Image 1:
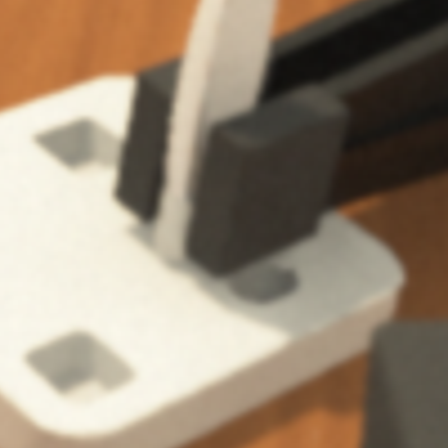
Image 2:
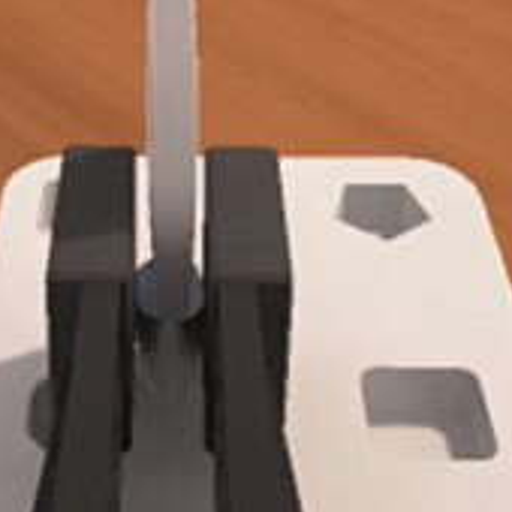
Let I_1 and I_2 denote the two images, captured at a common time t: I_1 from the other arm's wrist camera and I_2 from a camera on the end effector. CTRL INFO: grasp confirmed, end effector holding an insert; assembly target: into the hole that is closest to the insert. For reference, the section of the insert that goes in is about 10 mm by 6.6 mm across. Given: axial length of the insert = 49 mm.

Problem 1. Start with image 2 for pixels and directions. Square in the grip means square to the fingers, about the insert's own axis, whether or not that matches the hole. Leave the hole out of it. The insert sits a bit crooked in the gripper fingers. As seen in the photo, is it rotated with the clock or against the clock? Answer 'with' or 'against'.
against

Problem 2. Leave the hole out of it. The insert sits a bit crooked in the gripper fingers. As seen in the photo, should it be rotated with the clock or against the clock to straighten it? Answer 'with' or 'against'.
with

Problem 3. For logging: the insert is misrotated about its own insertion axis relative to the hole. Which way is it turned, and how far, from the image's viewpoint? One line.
counterclockwise 4 degrees

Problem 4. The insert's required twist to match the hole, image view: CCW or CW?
CW

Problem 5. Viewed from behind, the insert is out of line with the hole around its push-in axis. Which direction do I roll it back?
Clockwise

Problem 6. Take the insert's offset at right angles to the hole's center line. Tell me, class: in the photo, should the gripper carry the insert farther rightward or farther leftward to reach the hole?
It should carry it farther leftward.

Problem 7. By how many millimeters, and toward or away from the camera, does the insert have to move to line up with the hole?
4.8 mm toward the camera.
